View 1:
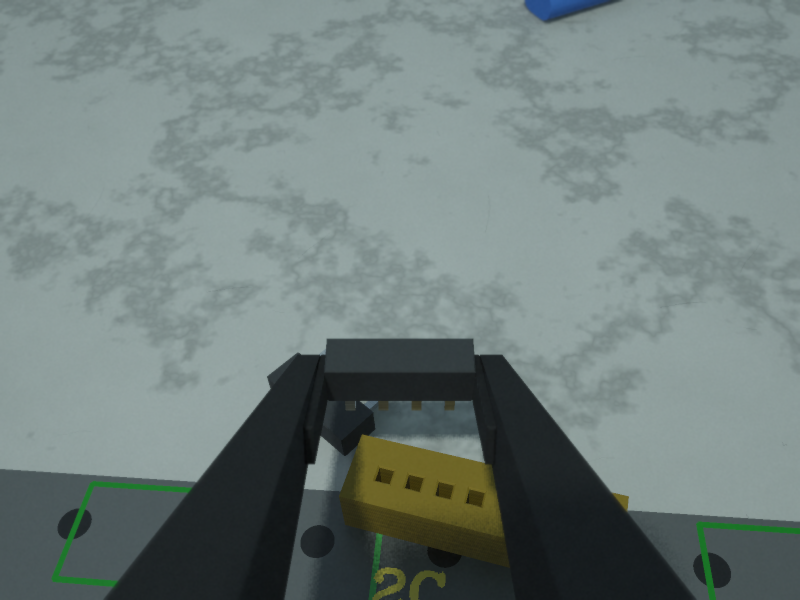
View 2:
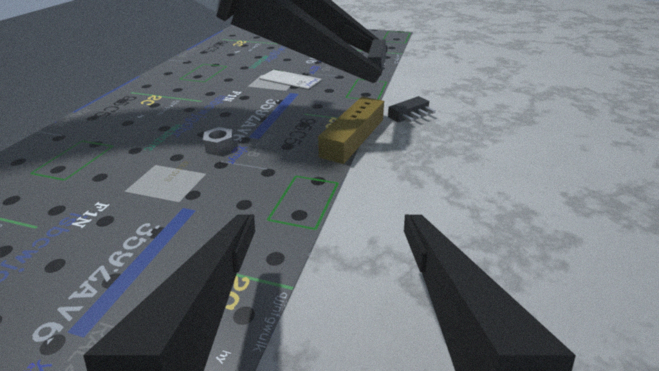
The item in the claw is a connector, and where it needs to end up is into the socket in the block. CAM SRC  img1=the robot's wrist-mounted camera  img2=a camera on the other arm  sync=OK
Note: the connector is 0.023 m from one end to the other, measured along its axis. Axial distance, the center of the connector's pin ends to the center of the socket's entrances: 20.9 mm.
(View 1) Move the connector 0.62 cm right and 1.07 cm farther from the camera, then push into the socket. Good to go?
No. That move goes the wrong way. Tilt the connector's back end 2.3° left and 4.0° farther from the camera, pivoting on its leading end. Roll it 16.2° clockwise, as seen from its back end. Move the connector 0.62 cm right and 1.07 cm closer to the camera. Then push it straight in.
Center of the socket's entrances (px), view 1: [429, 485]
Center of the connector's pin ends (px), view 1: [400, 406]
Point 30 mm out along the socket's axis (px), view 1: [427, 421]
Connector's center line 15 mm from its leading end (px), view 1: [400, 372]
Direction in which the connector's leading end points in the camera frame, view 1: [0.00, 0.62, 0.79]
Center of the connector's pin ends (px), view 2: [377, 79]
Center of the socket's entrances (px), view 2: [360, 109]
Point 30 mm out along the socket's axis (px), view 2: [362, 69]
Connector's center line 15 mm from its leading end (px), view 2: [377, 58]
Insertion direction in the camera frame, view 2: [0.02, 0.81, 0.59]
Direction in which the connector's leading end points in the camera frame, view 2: [0.09, 0.79, 0.61]
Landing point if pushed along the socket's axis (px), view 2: [376, 106]
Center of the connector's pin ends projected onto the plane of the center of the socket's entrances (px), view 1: [403, 450]
